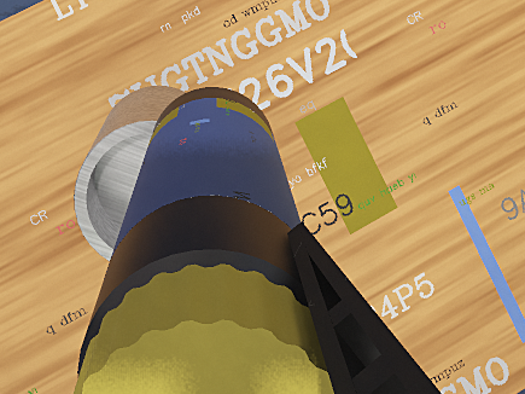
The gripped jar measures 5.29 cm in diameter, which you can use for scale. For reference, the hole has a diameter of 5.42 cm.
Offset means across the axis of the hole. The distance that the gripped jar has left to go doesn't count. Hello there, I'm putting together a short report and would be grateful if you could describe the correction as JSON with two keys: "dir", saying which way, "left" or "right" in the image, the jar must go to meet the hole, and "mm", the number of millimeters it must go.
{"dir": "left", "mm": 27}
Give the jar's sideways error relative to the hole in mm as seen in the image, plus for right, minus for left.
+27 mm
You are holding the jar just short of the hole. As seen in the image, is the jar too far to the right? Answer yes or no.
Yes
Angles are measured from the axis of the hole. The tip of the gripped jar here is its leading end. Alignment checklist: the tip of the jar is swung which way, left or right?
right
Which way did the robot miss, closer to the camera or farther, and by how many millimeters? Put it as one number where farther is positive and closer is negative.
-23 mm
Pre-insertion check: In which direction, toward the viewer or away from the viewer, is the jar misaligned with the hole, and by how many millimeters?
Toward the viewer, 23 mm
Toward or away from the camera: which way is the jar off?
Toward the camera
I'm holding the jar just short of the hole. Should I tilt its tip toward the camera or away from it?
Away from the camera.
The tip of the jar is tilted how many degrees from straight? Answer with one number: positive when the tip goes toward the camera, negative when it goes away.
+3.6°
